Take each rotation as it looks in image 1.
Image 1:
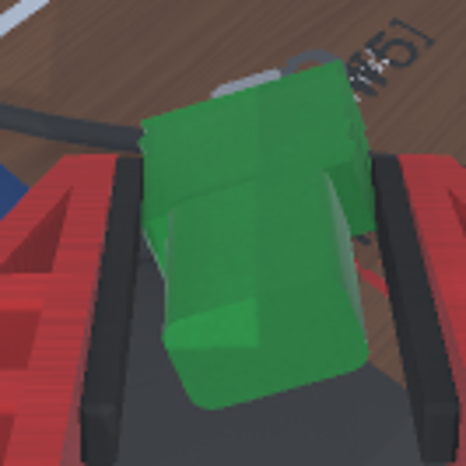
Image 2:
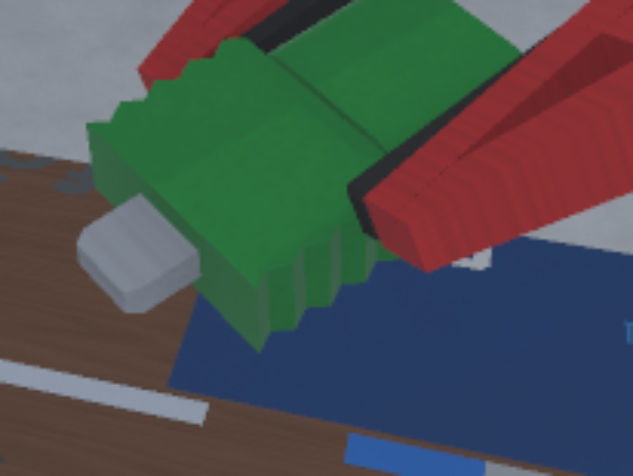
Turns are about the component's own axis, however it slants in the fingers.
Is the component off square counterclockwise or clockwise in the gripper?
Counterclockwise
